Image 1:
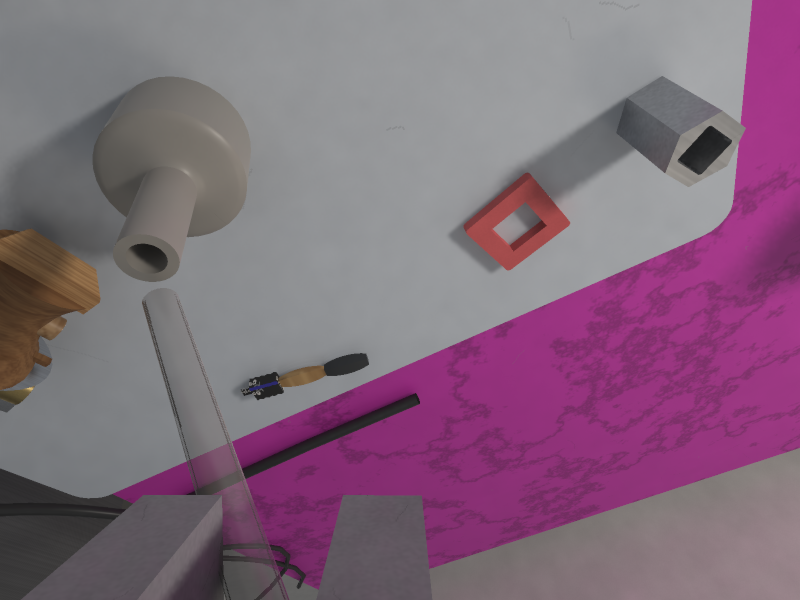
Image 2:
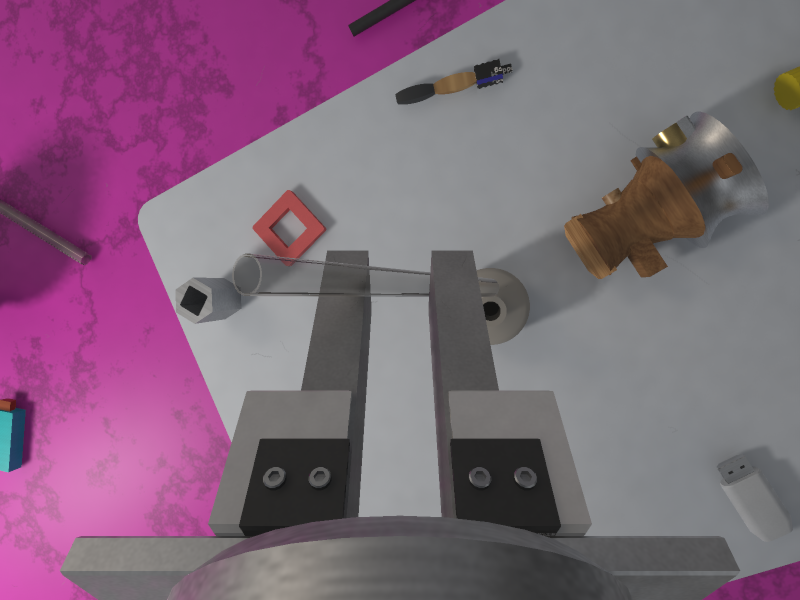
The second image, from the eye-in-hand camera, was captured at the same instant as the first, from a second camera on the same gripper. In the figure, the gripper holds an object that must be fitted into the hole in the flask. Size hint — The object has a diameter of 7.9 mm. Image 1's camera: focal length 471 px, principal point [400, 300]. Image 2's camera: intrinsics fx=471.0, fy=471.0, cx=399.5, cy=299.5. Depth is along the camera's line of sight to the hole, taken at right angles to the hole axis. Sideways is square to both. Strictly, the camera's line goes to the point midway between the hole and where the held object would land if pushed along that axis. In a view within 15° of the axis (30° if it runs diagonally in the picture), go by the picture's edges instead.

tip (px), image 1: [161, 301]
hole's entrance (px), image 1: [147, 259]
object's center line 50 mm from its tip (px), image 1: [219, 481]
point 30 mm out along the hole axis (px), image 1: [113, 361]
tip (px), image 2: [490, 287]
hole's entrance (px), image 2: [490, 311]
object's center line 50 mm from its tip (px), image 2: [439, 285]
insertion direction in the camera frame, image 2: [0.18, -0.04, 0.98]
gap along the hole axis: 3.3 mm
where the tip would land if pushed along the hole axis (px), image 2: [490, 287]
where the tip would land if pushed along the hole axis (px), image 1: [163, 292]

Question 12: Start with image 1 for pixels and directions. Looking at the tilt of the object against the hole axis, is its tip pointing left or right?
left

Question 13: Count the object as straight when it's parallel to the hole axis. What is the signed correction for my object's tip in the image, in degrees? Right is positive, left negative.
18°

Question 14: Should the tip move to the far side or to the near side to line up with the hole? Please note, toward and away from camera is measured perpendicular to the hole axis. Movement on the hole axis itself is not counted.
near side

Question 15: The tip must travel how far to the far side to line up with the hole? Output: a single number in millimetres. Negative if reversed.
-8.7
